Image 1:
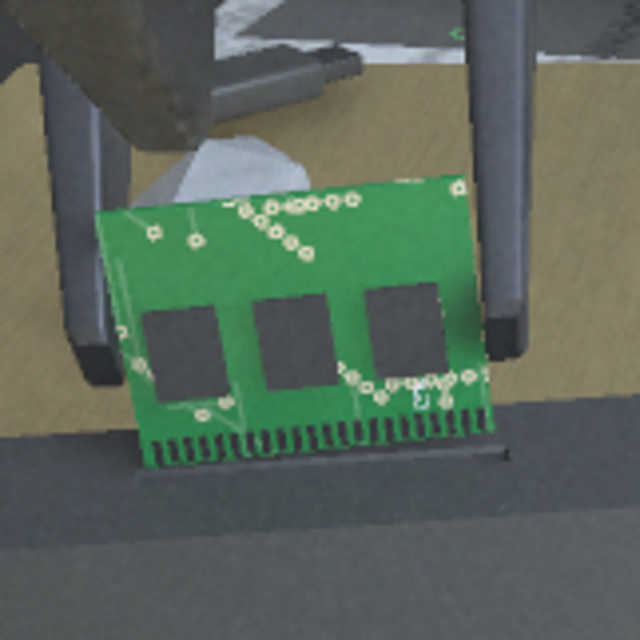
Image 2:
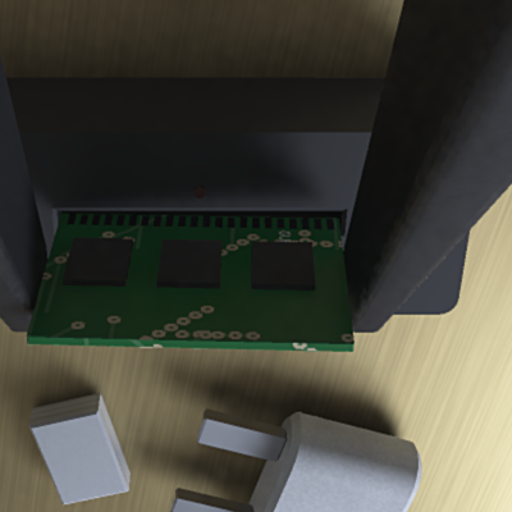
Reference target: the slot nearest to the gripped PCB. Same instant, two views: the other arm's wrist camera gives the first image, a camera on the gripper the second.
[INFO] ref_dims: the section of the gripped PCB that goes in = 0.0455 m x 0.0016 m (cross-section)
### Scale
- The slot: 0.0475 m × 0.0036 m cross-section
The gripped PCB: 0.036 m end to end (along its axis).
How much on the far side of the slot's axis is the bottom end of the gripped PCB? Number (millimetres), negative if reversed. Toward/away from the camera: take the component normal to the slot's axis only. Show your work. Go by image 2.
Image 2: leading end at [199, 219], slot at [199, 222]
Image 1: leading end at [320, 447], slot at [322, 465]
Let g be the gap along the axis, d the offset away from image 2's camera, and s the offset to the right in image 2
s ≈ 0.0 mm
In image 2 it looks -0.4 mm out along the axis: 0.4 g + 0.92 d = -0.4
In image 1 it looks 2.4 mm out along the axis: 0.89 g - 0.45 d - 0.03 s = 2.4
Solving: g = 2.0 mm, d = -1.3 mm
So: -1.3
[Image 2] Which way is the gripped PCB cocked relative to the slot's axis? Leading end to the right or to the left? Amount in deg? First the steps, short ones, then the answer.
Leading end at [199, 219]
30 mm back along its center line: [191, 319]
If it were straight, that would be at [200, 305]
The difference has a component of 8.6 px to the left
At about 7.01 px/mm, that's 8.6 / 7.01 = 1.2 mm
Its tail end leans asin(1.2 / 30) = 2° that way, so its leading end points to the right
So: 2 degrees right
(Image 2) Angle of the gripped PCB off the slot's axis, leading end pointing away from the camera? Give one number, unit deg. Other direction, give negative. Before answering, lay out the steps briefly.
Leading end at [199, 219]
30 mm back along its center line: [191, 319]
If it were straight, that would be at [200, 305]
The difference has a component of 14.3 px further from the camera
At about 6.24 px/mm, that's 14.3 / 6.24 = 2.3 mm
Its tail end leans asin(2.3 / 30) = 4° that way, so its leading end points nearer to the camera
So: -4
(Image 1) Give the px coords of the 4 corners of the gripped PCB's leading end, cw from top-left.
[150, 462], [491, 426], [491, 432], [148, 468]
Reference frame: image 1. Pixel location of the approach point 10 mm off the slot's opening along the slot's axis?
[314, 396]
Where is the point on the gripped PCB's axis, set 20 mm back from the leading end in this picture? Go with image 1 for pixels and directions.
[298, 312]
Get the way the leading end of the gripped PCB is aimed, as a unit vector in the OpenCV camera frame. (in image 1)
[0.09, 0.85, 0.52]
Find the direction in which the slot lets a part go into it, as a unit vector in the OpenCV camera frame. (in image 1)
[0.05, 0.89, 0.45]
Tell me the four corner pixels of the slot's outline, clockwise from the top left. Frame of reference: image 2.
[56, 211], [342, 212], [341, 232], [57, 232]
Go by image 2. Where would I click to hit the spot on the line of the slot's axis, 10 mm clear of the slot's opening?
[199, 247]
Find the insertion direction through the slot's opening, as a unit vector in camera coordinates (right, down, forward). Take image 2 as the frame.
[0.00, -0.59, 0.81]
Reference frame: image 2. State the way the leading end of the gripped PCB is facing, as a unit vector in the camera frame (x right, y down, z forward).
[0.04, -0.65, 0.76]
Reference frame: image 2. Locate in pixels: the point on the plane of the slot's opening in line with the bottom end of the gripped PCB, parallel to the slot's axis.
[199, 214]
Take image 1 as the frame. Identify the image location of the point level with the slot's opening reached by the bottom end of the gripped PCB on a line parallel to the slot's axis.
[322, 461]
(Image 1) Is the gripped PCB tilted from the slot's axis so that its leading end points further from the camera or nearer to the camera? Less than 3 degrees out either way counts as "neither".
Further
